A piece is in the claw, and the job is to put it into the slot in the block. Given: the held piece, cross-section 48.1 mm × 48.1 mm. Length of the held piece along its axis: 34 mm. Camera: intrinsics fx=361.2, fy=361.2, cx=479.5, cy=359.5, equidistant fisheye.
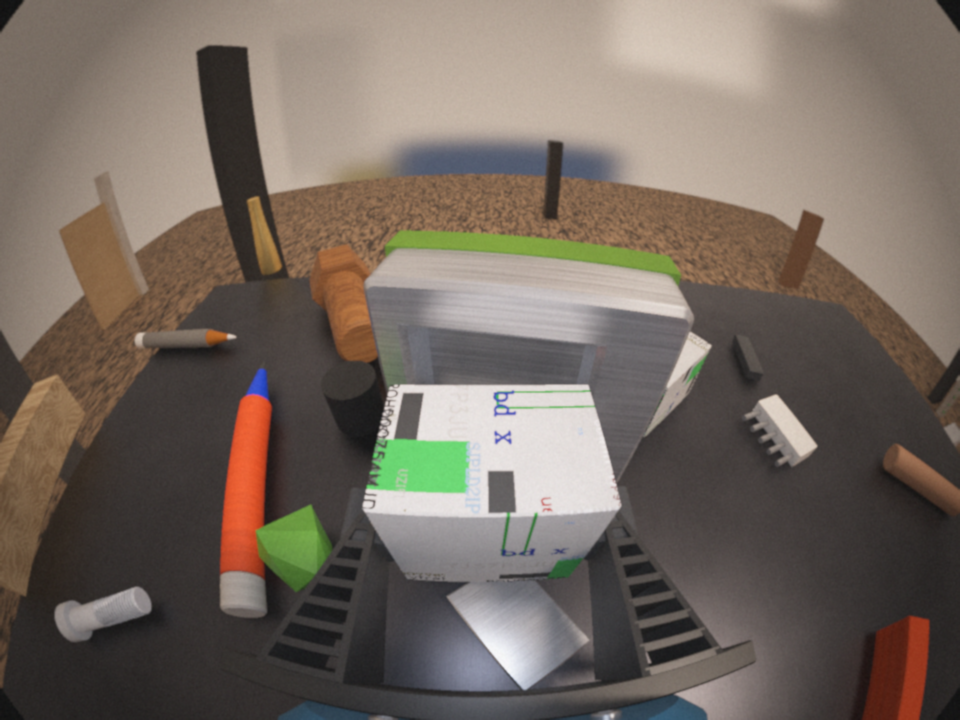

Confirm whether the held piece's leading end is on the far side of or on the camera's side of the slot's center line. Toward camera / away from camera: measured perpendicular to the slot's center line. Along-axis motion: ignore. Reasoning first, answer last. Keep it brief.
Leading end at [488, 444], slot at [496, 407]
Gap along the axis ≈ 9.6 mm
Pushed straight in, it lands at [493, 419]
Its miss has a component of 11.8 px away from the camera
Scale that way ≈ 2.18 px/mm
Offset = 11.8 / 2.18 = 5.4 mm
Answer: far side
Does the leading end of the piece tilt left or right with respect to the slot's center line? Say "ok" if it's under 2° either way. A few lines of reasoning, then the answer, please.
Leading end at [488, 444]
30 mm back along its center line: [490, 542]
If it were straight, that would be at [468, 541]
The difference has a component of 21.4 px right
At about 4.18 px/mm, that's 21.4 / 4.18 = 5.1 mm
Its rear end leans asin(5.1 / 30) = 10° that way, so its leading end points left
Answer: left
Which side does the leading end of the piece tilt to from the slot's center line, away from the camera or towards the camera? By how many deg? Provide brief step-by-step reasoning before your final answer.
Leading end at [488, 444]
30 mm back along its center line: [490, 542]
If it were straight, that would be at [468, 541]
The difference has a component of 1.0 px towards the camera
At about 1.39 px/mm, that's 1.0 / 1.39 = 0.7 mm
Its rear end leans asin(0.7 / 30) = 1° that way, so its leading end points away from the camera
Answer: away, 1°
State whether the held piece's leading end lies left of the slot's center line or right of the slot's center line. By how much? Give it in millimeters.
left, 0.2 mm
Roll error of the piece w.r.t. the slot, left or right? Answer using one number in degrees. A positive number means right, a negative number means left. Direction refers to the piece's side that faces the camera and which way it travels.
0
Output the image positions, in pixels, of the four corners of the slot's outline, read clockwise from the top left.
[404, 330], [598, 351], [565, 463], [424, 444]
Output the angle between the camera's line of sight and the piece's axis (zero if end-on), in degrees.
54°
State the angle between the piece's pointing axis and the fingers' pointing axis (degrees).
0°
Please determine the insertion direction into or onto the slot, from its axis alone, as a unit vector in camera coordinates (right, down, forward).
[0.17, -0.64, 0.75]
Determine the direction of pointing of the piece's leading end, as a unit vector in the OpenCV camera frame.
[0.00, -0.65, 0.76]
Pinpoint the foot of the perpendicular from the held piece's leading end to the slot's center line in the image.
[491, 433]
